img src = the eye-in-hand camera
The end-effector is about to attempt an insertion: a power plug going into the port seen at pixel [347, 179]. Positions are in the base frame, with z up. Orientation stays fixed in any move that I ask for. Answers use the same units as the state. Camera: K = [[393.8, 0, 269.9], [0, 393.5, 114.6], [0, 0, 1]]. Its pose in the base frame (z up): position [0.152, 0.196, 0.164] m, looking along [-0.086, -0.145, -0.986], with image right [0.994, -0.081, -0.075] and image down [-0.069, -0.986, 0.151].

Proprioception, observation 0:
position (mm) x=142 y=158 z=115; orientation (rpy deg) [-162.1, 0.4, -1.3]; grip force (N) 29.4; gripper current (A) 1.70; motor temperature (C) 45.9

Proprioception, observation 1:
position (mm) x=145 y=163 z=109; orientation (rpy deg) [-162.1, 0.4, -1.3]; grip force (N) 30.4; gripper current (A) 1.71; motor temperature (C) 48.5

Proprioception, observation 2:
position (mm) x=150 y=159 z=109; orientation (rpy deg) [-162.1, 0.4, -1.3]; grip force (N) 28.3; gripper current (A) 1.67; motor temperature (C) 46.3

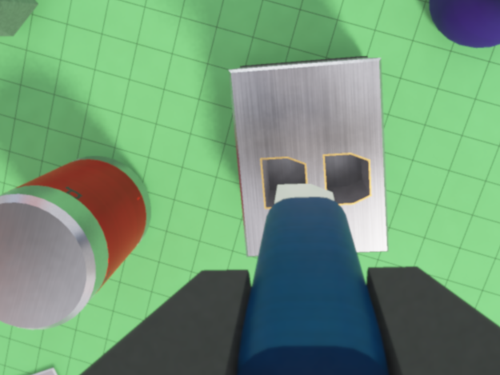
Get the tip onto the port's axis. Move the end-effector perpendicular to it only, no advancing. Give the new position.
x=164 y=158 z=109
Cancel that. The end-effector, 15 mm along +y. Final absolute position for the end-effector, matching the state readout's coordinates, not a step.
x=150 y=174 z=109
